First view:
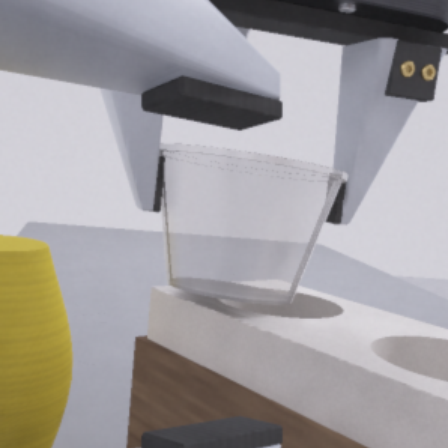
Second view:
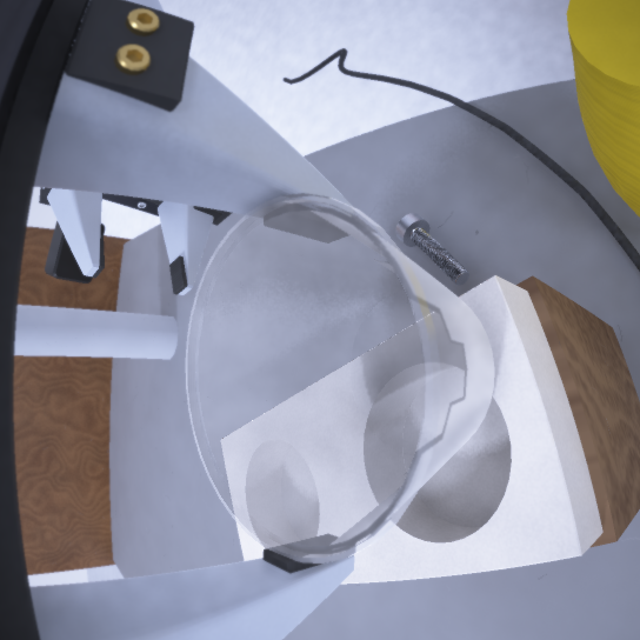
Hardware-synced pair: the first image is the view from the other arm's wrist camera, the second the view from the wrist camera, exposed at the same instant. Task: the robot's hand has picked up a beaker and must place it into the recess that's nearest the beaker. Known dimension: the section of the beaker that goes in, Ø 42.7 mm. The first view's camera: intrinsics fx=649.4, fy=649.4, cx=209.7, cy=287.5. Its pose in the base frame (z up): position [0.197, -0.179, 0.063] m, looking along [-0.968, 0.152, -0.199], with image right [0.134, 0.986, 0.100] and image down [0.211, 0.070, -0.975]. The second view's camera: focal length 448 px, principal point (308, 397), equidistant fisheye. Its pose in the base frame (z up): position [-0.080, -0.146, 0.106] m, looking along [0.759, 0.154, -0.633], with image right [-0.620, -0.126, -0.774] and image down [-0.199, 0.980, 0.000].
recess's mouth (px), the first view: (279, 301)
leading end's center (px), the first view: (229, 291)
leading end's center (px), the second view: (414, 372)
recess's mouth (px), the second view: (429, 453)
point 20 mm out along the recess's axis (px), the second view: (375, 462)
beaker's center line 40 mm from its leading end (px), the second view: (287, 379)
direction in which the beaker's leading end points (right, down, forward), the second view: [0.74, -0.08, 0.67]
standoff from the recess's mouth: 3.7 mm
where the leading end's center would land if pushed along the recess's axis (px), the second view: (423, 372)
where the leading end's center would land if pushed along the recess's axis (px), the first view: (227, 301)
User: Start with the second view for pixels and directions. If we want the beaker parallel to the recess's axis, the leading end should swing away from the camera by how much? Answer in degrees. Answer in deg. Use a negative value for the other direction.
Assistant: -3
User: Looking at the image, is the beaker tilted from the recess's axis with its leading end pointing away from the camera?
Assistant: yes
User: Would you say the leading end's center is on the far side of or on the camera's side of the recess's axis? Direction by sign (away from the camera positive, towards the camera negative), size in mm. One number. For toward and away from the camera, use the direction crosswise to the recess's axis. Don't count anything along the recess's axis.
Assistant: 0.7
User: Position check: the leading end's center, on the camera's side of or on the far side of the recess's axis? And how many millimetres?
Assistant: far side, 0.7 mm
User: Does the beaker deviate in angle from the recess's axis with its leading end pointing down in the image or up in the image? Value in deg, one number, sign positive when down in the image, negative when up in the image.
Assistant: -5
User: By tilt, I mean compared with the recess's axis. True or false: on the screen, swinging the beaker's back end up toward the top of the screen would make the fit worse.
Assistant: False
